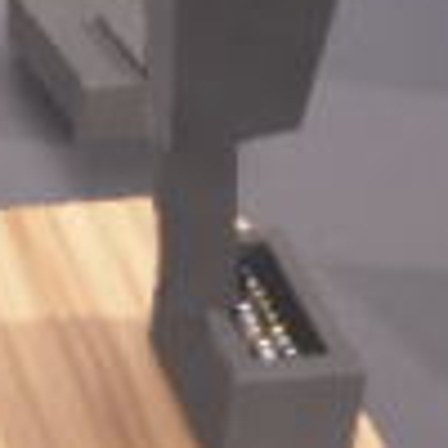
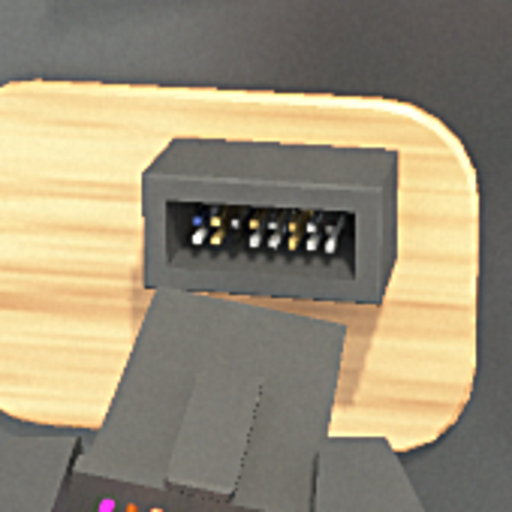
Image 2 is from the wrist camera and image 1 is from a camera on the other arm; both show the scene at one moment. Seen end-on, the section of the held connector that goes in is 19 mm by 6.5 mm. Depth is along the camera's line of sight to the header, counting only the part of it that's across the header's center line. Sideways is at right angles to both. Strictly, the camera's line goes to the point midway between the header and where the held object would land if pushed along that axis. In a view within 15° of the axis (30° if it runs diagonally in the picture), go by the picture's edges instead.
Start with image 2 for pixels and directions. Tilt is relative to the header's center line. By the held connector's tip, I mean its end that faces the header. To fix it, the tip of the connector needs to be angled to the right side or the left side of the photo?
It needs to be angled to the right side.
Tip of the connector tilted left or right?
Left
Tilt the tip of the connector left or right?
Right
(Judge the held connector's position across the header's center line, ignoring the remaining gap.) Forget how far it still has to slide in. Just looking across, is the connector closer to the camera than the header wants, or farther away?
farther away
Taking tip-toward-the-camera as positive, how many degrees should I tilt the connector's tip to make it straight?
-5 degrees
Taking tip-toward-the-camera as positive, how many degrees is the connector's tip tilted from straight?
5 degrees
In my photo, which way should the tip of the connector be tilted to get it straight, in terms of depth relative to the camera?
Away from the camera
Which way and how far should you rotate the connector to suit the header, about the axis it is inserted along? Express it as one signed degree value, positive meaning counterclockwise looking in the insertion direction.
+11°
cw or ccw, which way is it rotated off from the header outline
cw
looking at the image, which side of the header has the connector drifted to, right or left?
right
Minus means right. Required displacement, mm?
3 mm
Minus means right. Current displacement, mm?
-3 mm
